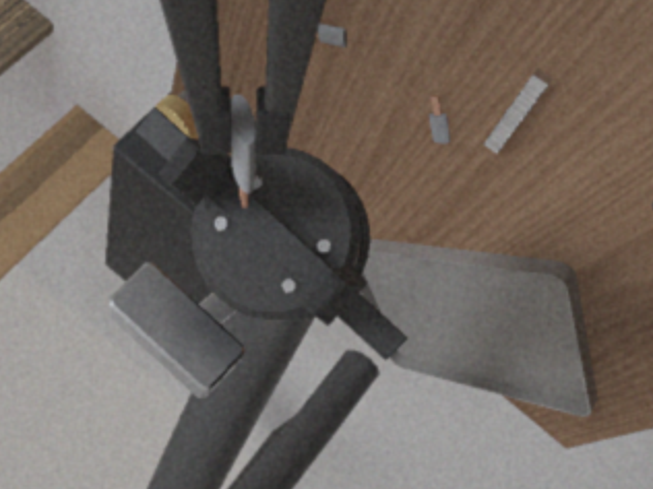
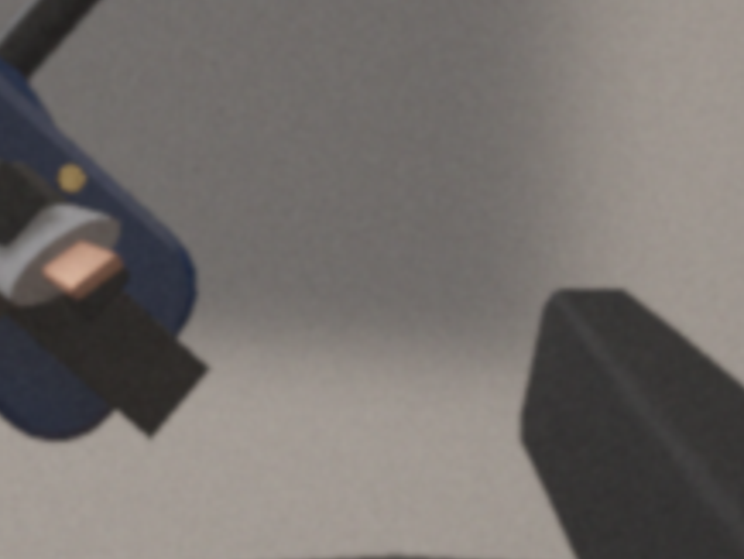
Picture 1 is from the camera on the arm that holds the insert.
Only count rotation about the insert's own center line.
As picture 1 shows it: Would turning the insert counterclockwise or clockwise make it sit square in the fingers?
clockwise
